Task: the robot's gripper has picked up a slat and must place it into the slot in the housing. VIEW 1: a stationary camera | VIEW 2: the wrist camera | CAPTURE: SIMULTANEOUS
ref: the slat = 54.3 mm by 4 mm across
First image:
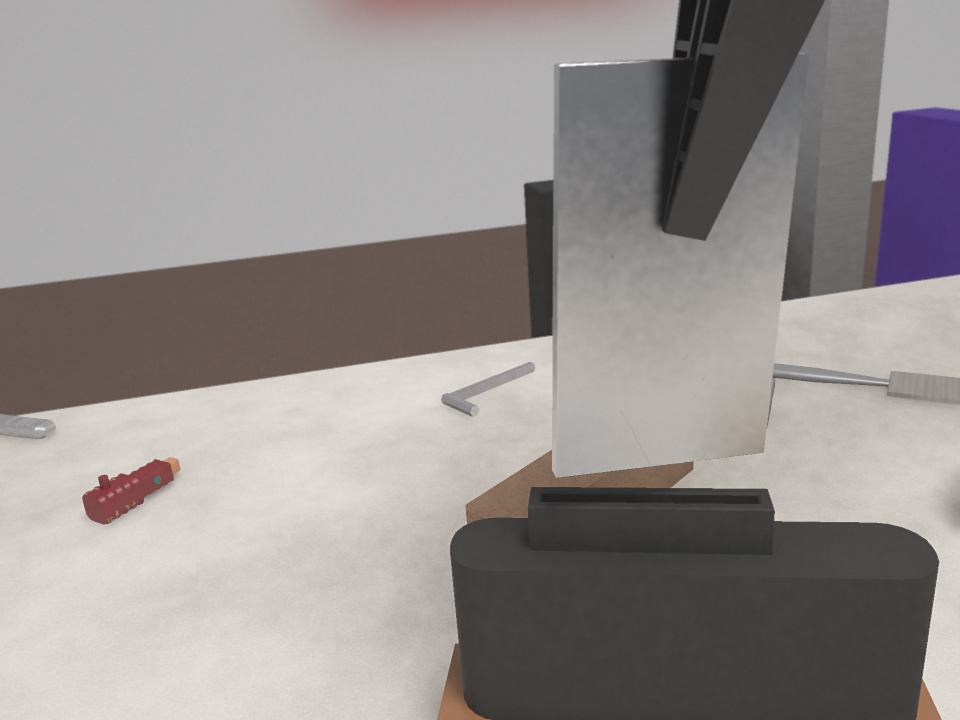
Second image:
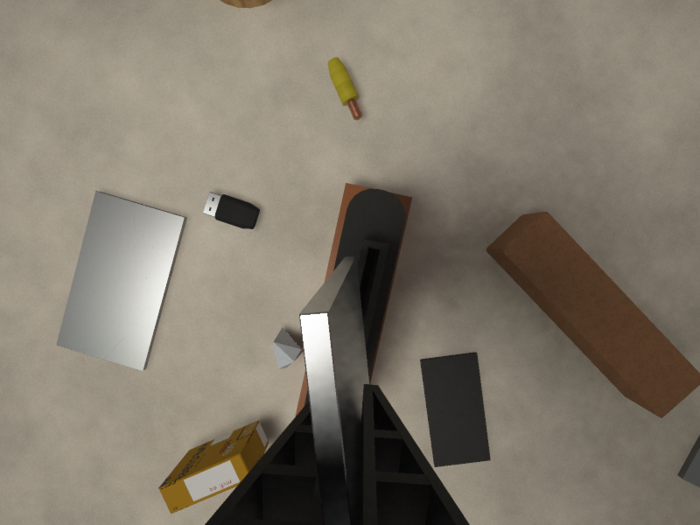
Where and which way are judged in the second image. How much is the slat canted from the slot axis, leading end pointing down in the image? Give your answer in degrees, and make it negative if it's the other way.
-2

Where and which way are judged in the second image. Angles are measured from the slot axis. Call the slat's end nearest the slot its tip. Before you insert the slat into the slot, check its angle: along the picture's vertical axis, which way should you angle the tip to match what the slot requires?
Down

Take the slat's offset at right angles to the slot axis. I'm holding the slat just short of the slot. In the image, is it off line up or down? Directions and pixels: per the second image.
down

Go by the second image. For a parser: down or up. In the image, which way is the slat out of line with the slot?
down

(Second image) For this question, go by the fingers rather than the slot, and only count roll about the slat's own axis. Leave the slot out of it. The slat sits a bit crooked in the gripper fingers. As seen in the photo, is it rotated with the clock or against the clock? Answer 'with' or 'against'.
against

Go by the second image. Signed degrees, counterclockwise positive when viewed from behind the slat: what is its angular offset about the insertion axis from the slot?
+18

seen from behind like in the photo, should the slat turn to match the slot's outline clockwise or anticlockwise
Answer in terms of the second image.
clockwise

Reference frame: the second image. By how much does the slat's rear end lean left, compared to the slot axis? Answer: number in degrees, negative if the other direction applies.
+2

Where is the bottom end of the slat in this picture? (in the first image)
x=659, y=461

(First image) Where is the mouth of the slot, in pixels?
x=647, y=497

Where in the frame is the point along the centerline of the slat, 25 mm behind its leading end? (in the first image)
x=664, y=370

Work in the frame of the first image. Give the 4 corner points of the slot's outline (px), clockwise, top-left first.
x=541, y=491, x=757, y=493, x=760, y=503, x=539, y=500

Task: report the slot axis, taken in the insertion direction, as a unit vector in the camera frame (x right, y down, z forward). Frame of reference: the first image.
[0.07, 0.93, 0.37]

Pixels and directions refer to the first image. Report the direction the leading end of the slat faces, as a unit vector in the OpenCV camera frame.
[0.03, 0.92, 0.39]

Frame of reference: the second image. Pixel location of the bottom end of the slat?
x=358, y=329

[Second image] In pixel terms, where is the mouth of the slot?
x=359, y=316

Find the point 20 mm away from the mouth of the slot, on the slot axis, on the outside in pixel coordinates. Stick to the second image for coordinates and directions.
x=359, y=327

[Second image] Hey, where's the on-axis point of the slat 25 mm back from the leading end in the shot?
x=355, y=349

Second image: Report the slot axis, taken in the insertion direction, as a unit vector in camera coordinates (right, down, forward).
[0.02, -0.06, 1.00]

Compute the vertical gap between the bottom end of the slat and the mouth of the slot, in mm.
10

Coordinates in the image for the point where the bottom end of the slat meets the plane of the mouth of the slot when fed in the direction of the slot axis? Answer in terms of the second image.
x=358, y=323

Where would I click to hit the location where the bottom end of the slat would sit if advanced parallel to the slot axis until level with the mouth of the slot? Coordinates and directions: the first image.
x=658, y=496
